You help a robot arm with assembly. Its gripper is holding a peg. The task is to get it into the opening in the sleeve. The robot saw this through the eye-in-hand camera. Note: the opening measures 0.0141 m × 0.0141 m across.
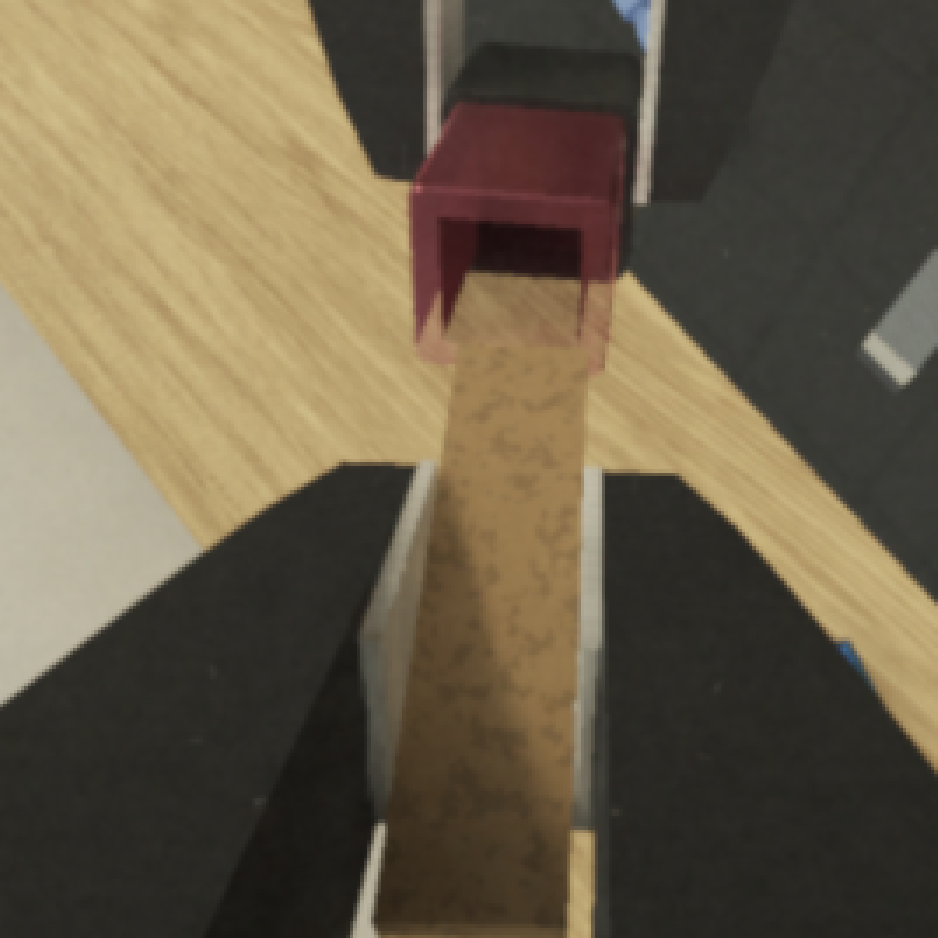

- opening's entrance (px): (510, 287)
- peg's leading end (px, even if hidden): (525, 385)
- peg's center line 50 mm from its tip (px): (477, 922)
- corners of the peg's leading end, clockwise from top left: (465, 343), (582, 347), (580, 423), (472, 419)
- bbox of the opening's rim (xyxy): [438, 216, 583, 353]
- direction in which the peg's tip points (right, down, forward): [0.02, -0.75, 0.66]
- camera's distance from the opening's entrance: 10.5 cm
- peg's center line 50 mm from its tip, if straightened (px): (421, 840)
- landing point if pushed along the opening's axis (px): (532, 354)
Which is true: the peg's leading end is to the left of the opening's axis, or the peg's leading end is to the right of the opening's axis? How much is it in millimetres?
right, 3.9 mm
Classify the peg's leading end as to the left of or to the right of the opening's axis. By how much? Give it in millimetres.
right, 3.9 mm
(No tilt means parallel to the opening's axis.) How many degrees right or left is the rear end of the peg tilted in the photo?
6° right.
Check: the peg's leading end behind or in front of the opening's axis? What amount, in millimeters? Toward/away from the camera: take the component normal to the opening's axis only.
behind, 7.0 mm
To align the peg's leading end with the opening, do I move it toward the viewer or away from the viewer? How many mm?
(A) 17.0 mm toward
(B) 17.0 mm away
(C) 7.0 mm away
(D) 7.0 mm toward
D
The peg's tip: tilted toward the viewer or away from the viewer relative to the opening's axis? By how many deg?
toward, 12 degrees
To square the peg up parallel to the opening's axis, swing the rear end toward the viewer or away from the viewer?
toward
